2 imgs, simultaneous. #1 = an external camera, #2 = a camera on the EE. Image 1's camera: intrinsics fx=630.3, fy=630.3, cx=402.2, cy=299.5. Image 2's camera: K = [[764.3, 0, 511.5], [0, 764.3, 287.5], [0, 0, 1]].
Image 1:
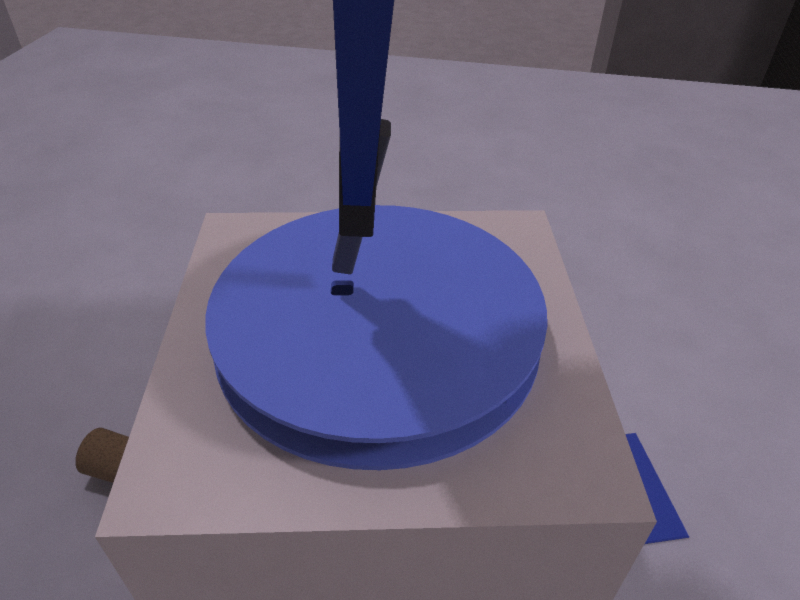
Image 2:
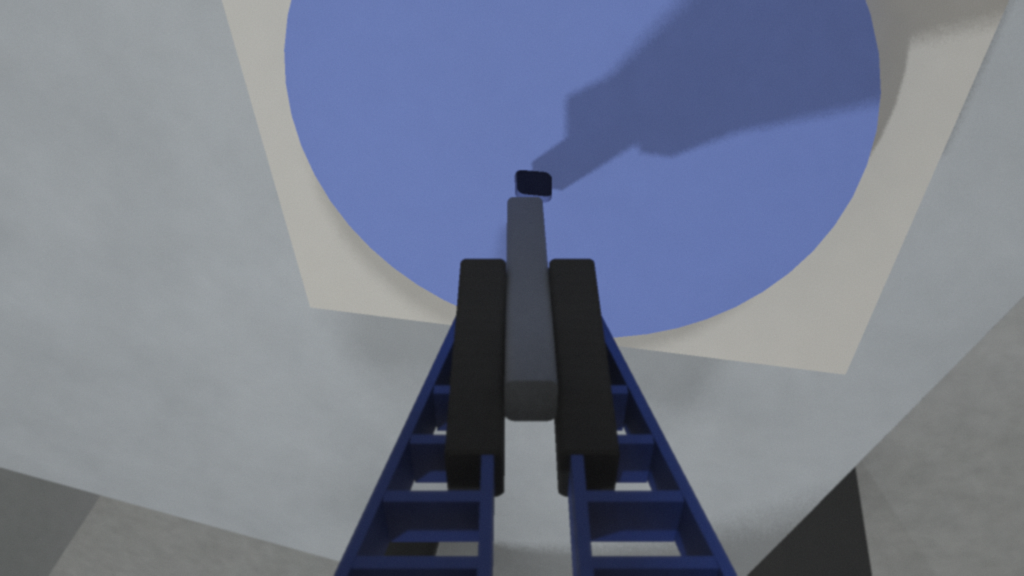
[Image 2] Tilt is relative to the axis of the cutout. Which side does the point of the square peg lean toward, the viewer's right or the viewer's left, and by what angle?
The viewer's left, 8°
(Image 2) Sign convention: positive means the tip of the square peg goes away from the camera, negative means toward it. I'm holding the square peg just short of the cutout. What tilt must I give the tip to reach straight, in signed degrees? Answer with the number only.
-15
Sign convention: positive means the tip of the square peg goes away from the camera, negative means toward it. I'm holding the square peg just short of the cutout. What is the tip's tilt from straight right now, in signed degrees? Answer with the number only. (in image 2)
15
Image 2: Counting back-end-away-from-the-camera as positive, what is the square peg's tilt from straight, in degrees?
-15 degrees
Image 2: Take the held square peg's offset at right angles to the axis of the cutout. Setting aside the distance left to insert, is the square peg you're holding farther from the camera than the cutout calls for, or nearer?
Nearer
